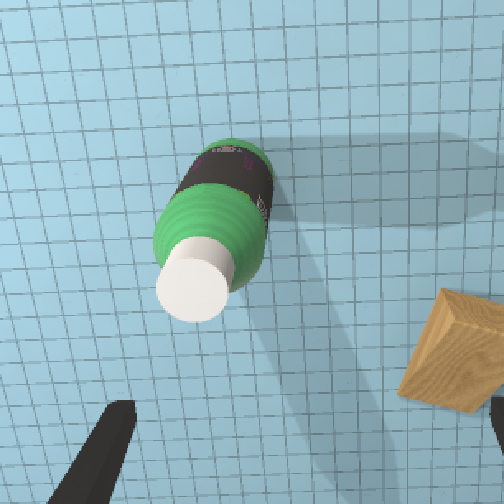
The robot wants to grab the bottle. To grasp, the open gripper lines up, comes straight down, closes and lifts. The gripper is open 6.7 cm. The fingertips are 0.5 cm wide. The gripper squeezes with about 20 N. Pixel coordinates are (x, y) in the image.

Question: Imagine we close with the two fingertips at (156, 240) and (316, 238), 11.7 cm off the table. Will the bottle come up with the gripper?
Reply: No.
